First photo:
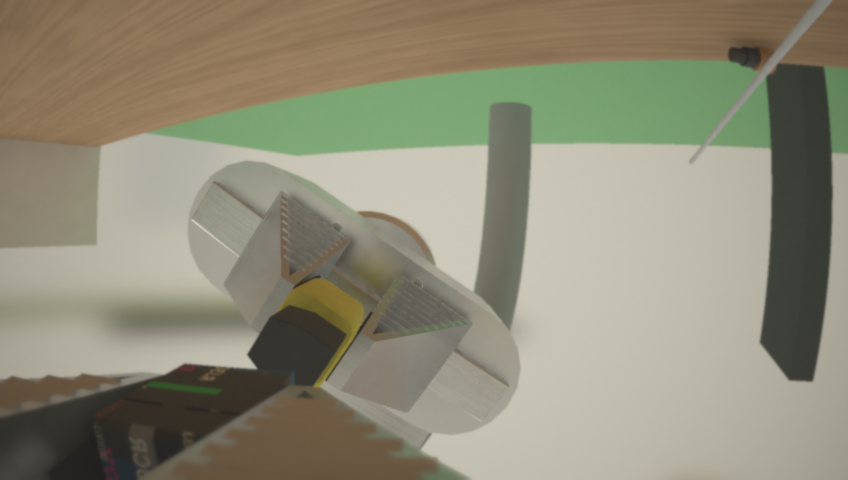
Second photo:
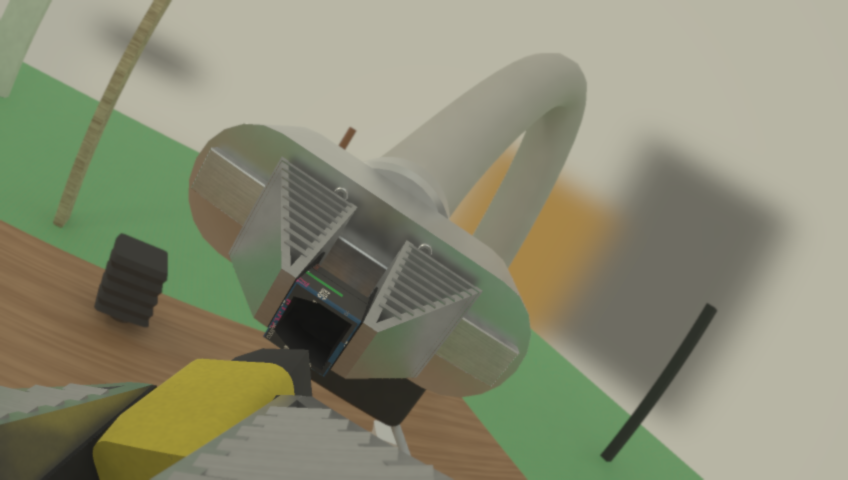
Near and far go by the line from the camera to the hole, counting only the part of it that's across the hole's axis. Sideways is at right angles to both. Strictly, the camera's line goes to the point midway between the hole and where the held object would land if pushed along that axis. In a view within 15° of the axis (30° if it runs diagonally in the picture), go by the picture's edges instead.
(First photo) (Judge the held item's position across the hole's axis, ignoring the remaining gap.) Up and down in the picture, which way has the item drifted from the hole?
Up
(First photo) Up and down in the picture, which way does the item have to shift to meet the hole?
Down
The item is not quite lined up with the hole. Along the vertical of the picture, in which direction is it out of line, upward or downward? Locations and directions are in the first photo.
Upward
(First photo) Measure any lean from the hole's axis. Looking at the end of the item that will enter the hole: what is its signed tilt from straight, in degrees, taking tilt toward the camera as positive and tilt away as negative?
2°
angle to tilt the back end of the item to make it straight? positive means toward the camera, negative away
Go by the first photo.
+2°
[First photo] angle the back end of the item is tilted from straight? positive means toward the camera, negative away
-2°
